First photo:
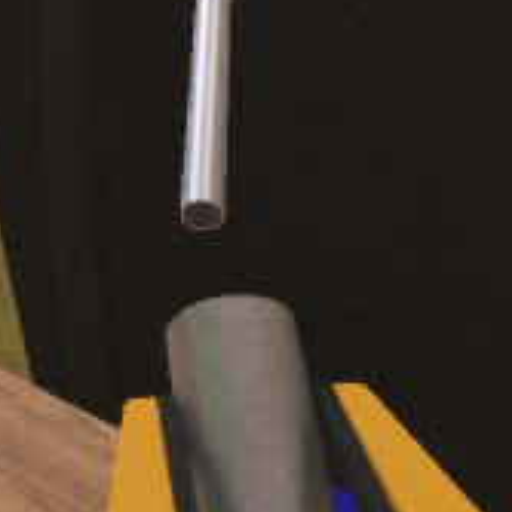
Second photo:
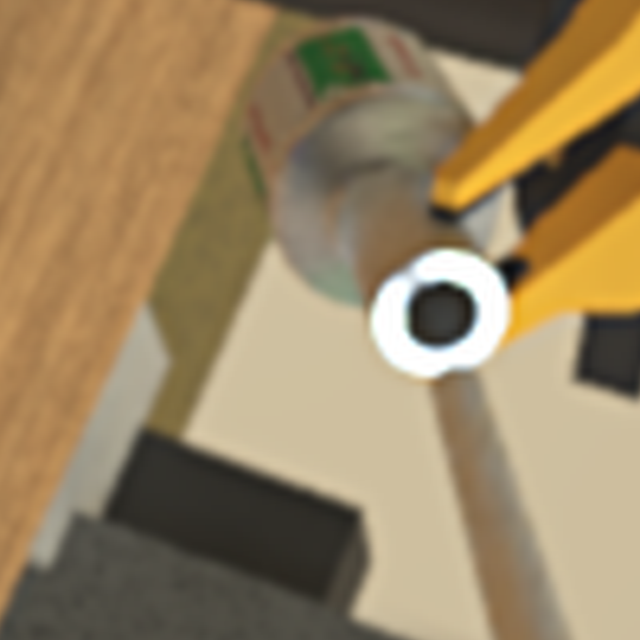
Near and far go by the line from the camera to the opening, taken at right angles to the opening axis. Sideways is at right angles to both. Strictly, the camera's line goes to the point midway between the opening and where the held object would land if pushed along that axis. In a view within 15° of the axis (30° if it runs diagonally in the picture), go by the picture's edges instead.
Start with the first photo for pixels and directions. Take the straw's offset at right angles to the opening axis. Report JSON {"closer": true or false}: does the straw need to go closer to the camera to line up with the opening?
{"closer": true}
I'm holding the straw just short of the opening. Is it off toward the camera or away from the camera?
It's off away from the camera.
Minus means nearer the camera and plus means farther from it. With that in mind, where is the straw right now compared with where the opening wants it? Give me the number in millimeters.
+2 mm
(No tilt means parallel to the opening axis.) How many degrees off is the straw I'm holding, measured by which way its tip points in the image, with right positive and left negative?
-9°
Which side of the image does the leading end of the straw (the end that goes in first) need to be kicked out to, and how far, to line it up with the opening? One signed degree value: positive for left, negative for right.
-9°
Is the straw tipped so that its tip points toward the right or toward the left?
Its tip points toward the left.
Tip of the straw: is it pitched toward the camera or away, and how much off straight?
Toward, 11°
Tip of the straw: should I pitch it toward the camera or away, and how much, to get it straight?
Away, 11°
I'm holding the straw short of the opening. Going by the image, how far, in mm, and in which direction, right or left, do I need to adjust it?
1 mm, right
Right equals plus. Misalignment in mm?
-1 mm
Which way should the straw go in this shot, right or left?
It should go right.
